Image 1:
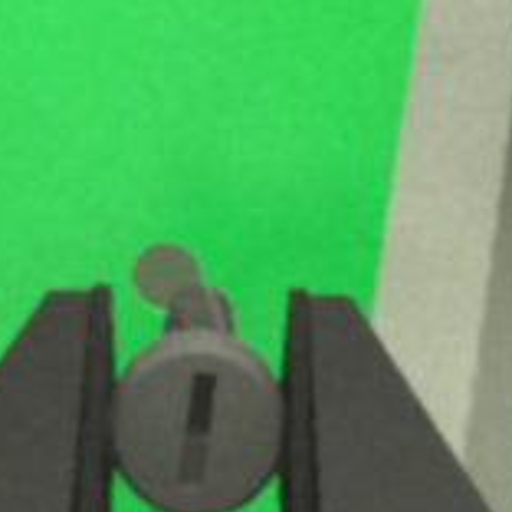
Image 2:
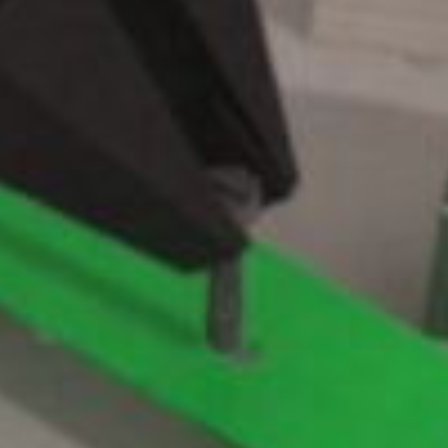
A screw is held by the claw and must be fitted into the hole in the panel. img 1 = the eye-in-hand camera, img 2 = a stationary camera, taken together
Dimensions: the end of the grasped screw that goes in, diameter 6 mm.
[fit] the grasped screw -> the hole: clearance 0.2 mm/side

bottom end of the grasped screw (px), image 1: x=199, y=316
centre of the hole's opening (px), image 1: x=165, y=277
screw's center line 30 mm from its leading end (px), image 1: x=197, y=403
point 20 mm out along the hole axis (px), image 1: x=132, y=321
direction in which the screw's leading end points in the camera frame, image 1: [0.01, -0.10, 1.00]
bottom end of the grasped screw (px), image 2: x=223, y=341
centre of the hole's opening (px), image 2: x=244, y=351
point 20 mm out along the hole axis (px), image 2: x=253, y=266
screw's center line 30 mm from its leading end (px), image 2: x=225, y=221
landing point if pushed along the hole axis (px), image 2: x=222, y=356
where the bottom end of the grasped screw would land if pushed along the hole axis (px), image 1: x=203, y=308
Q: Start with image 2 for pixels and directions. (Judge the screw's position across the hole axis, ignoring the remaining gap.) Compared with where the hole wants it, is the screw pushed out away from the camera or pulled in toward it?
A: Pulled in
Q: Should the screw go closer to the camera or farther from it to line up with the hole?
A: Farther
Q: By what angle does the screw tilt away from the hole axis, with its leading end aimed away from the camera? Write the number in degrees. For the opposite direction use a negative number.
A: +5
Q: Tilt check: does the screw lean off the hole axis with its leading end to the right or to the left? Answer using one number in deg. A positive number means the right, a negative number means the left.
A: +3
